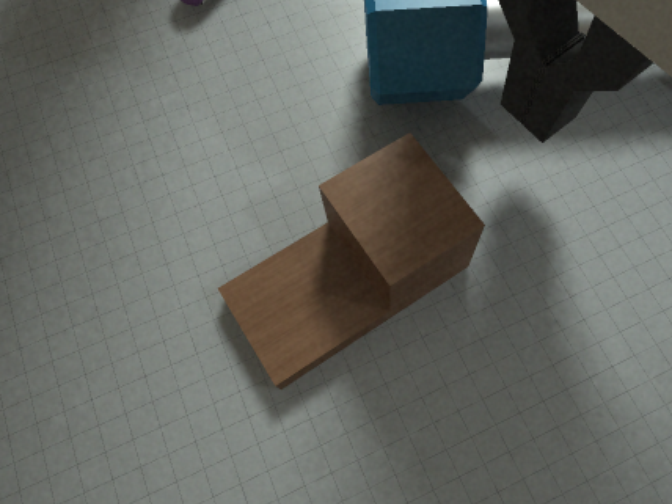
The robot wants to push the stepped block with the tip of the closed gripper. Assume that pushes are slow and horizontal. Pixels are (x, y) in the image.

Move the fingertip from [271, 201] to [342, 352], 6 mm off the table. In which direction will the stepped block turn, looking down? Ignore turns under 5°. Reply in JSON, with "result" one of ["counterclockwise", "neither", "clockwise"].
{"result": "counterclockwise"}
